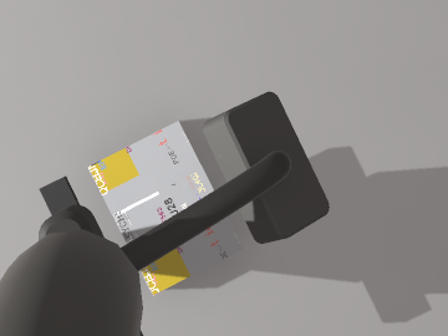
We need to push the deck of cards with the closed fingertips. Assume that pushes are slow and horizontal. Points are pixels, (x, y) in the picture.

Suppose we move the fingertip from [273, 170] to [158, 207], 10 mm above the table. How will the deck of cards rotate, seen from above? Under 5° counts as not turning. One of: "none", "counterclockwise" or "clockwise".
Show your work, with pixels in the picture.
In the picture, it goes mostly left.
The center of mass is at [165, 206].
The push's line passes through the center of mass.
Pushing left, through the center of mass, slides it with almost no turn.
Answer: none
